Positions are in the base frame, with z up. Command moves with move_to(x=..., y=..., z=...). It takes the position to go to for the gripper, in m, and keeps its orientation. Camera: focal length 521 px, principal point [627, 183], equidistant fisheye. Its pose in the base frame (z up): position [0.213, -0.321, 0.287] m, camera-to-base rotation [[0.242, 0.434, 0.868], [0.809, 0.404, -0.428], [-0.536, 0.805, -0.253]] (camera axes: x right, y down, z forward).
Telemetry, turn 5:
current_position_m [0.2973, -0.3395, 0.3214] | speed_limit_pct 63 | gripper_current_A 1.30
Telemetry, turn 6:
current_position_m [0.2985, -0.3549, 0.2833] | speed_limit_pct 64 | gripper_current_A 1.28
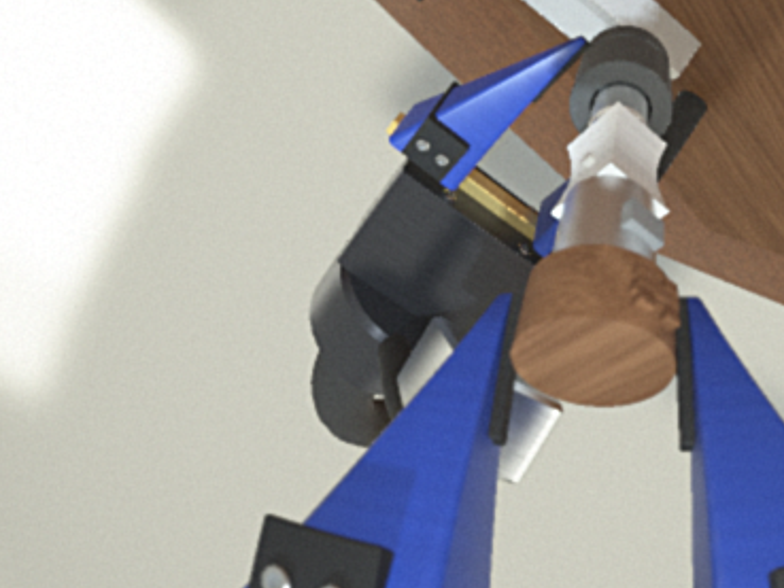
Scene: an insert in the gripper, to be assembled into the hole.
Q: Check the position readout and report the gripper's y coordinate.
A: -0.3549
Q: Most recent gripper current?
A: 1.28 A
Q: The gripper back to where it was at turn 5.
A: move_to(x=0.2973, y=-0.3395, z=0.3214)
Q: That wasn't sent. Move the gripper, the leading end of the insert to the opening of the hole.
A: move_to(x=0.2987, y=-0.3550, z=0.2833)
